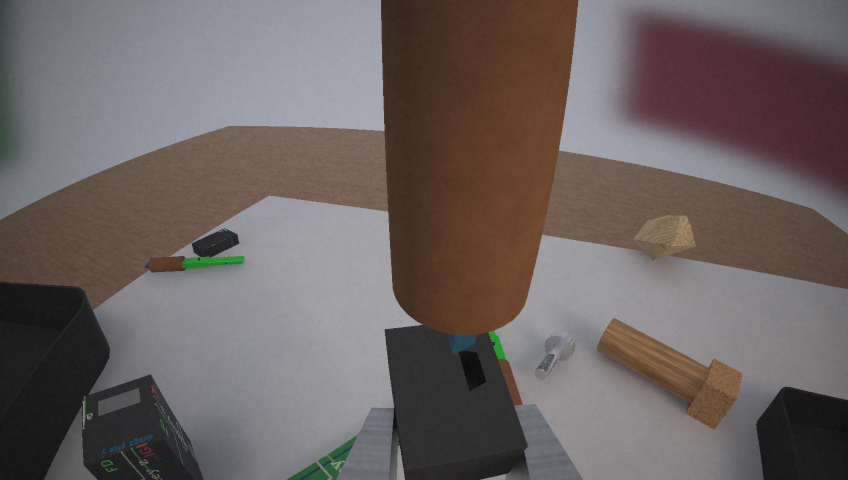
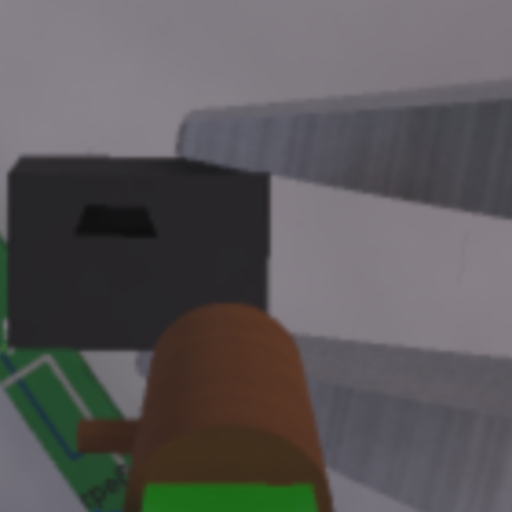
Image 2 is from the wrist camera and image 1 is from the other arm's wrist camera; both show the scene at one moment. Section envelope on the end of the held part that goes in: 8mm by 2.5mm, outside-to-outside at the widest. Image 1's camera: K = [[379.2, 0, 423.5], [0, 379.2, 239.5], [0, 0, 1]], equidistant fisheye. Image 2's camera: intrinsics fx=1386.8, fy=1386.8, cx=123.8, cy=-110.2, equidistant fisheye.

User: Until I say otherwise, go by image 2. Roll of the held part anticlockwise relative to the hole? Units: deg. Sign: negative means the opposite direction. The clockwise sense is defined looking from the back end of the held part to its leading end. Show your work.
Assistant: Across its leading end, its midline runs from (184, 354) to (267, 355)
Matched to the hole, that would run from (184, 354) to (267, 355)
So it's rolled about 0°
So: 0

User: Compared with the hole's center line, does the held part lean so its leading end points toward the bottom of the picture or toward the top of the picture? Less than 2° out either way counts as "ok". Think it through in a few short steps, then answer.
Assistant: Leading end at (225, 355)
30 mm back along its center line: (227, 463)
If it were straight, that would be at (246, 464)
The difference has a component of 1.2 px toward the top of the picture
At about 12.97 px/mm, that's 1.2 / 12.97 = 0.1 mm
Its back end leans asin(0.1 / 30) = 0° that way
So: ok

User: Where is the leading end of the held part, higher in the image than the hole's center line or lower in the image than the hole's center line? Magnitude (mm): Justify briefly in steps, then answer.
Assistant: Leading end at (225, 355), hole at (115, 221)
Gap along the axis ≈ 27.8 mm
Pushed straight in, it lands at (213, 289)
Its miss has a component of 68.8 px toward the bottom of the picture
Scale that way ≈ 8.76 px/mm
Offset = 68.8 / 8.76 = 7.9 mm
So: 7.9 mm lower

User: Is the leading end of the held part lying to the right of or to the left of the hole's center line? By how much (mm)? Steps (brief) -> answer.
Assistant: Leading end at (225, 355), hole at (115, 221)
Gap along the axis ≈ 27.8 mm
Pushed straight in, it lands at (213, 289)
Its miss has a component of 98.1 px to the right
Scale that way ≈ 9.03 px/mm
Offset = 98.1 / 9.03 = 10.9 mm
So: 10.9 mm right

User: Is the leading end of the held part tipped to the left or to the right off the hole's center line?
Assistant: right

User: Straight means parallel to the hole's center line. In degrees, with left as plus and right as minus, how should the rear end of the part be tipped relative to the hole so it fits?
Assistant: -3°
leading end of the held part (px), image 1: (456, 325)
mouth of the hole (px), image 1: (472, 368)
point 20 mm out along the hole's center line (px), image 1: (487, 294)
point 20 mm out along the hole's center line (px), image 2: (109, 256)
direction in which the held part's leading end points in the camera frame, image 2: [0.07, 0.07, 1.00]
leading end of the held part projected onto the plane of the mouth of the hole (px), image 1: (442, 428)

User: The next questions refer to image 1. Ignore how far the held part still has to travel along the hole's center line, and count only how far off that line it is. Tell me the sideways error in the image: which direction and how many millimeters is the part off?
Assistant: Left, 3.2 mm

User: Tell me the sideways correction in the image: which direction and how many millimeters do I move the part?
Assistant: Right, 3.2 mm
